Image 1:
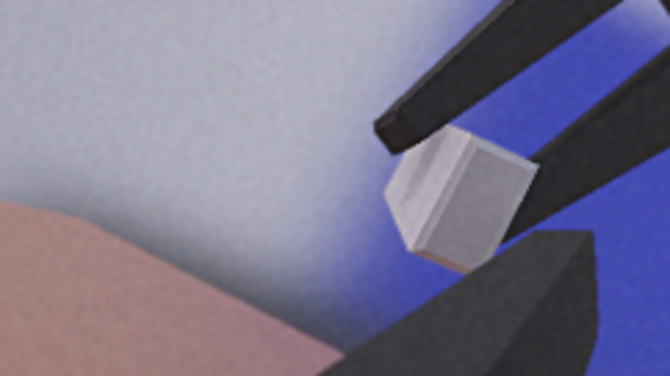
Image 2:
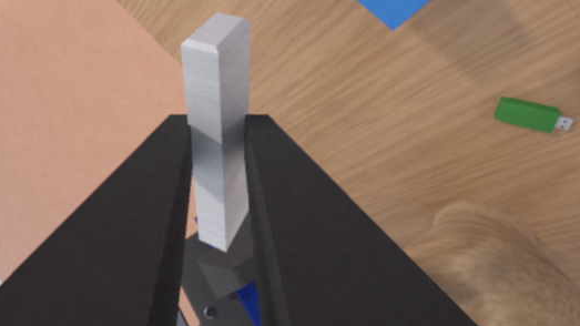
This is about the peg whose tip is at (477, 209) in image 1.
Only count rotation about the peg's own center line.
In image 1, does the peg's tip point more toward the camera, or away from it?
Toward

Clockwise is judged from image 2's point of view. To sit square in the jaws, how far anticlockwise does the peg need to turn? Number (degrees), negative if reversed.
+28

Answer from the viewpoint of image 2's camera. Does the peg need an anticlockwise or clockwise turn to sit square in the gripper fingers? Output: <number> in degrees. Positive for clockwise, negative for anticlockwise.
-28
